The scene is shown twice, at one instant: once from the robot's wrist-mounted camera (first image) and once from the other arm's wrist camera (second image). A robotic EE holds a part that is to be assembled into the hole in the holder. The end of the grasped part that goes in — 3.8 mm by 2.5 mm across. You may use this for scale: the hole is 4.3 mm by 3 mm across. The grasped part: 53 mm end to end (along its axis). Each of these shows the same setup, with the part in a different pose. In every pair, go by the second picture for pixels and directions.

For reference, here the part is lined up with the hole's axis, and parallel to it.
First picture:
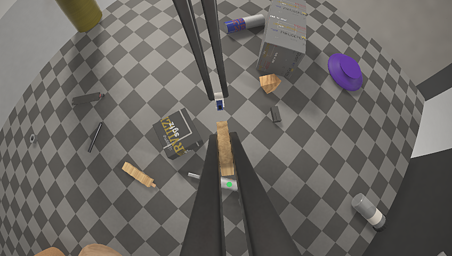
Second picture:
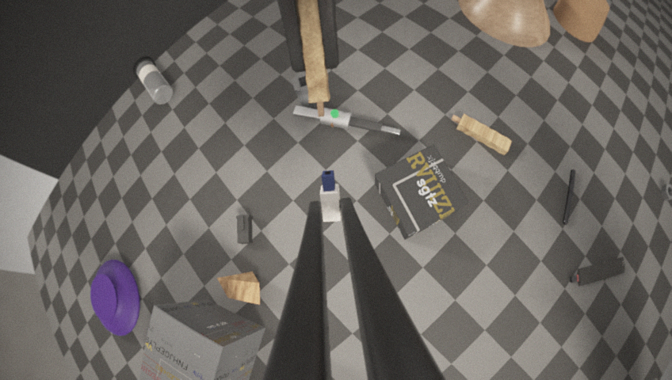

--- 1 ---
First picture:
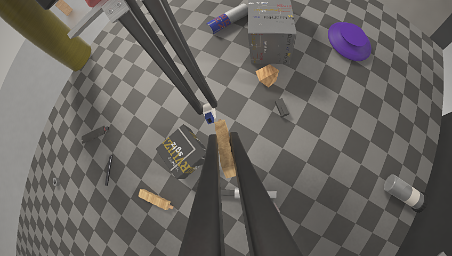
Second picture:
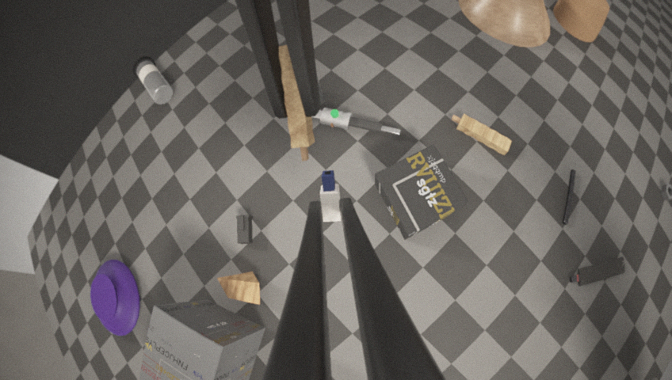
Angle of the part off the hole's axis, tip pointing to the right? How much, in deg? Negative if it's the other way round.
0
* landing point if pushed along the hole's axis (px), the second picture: (307, 174)
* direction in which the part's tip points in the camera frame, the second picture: [0.11, 0.94, 0.33]

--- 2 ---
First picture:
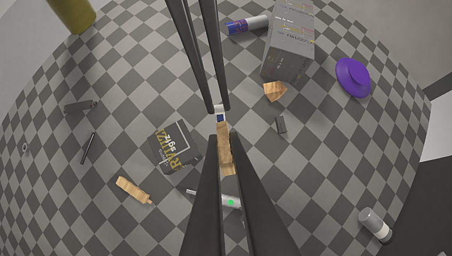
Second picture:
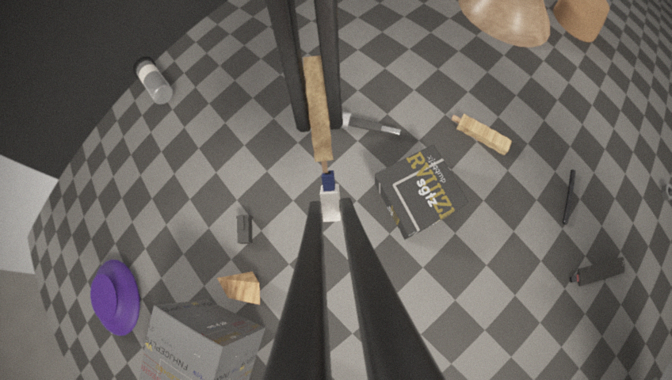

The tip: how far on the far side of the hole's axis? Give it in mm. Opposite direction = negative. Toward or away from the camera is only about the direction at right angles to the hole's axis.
-0.5

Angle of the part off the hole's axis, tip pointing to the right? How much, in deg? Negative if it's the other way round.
0
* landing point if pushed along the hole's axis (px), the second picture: (325, 173)
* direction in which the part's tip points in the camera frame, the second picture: [0.09, 0.90, 0.42]

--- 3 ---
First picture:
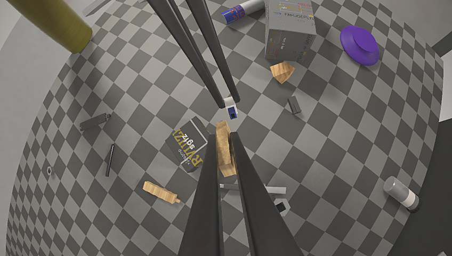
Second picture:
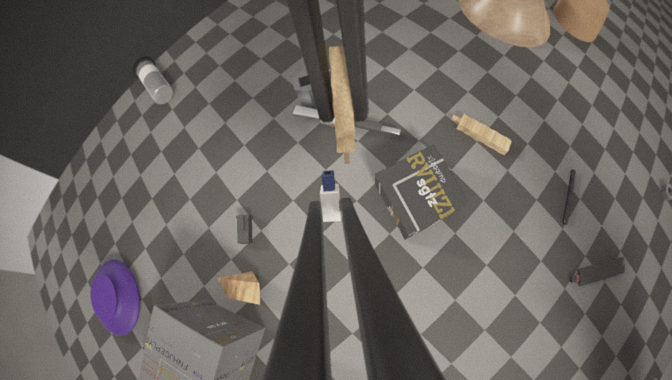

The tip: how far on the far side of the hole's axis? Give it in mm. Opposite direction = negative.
-0.5

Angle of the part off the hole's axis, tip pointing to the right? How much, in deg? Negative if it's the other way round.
-1
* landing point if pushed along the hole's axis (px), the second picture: (347, 171)
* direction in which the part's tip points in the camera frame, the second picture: [0.08, 0.88, 0.46]

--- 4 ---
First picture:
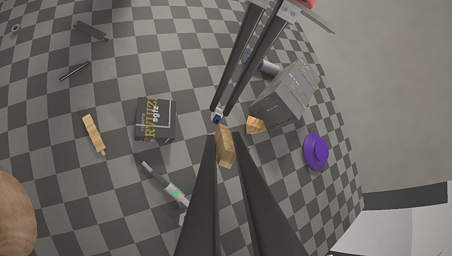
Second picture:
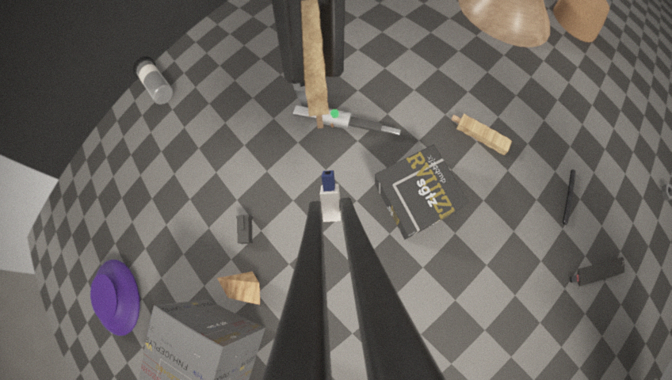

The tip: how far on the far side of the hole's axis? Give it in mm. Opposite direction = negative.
-5.6
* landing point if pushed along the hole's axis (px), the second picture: (326, 177)
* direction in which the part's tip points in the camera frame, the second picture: [0.08, 0.83, 0.56]
